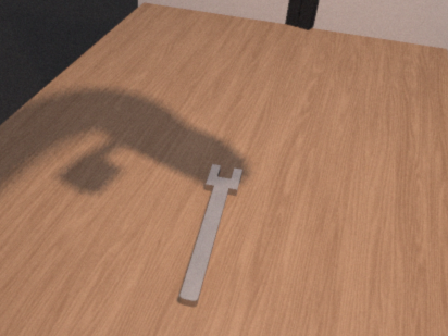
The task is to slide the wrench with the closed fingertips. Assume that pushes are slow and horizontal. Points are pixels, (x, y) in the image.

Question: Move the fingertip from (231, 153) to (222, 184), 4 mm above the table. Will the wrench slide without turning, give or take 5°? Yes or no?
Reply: Yes
